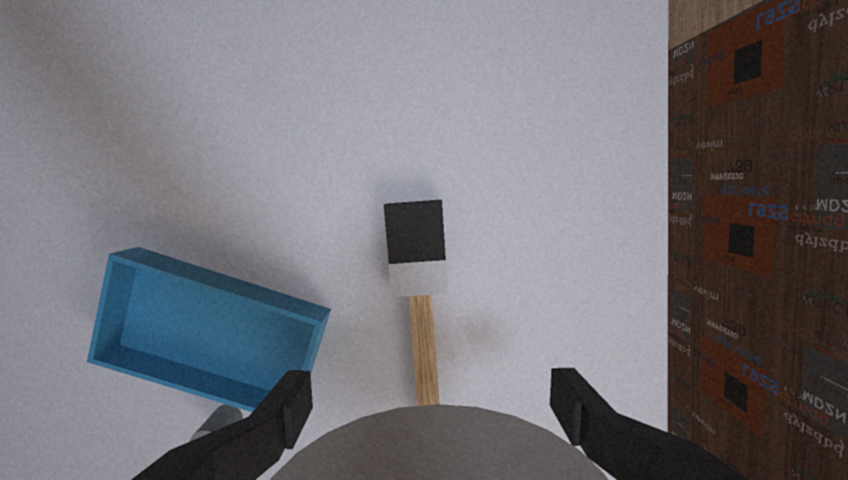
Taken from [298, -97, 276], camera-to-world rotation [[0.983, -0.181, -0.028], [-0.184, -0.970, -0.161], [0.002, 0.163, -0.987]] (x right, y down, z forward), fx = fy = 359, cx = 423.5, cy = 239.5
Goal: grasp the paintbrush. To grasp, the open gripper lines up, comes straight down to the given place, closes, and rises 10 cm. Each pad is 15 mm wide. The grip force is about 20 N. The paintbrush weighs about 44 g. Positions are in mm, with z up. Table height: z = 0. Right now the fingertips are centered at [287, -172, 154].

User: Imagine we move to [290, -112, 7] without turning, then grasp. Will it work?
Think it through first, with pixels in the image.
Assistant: Open fingertips: [357, 203] and [475, 202]
Their height above the table: 7 mm
Way in: clear.
The fingers overlap it by 5 mm from their tips.
Width at the pads: 43 mm
Once gripped, the pads press on it head-on.
Weight: about 44 g
Center of mass: [420, 301], 75 mm horizontally from the middle of where it's gripped
The pads can hold that.
Answer: Yes
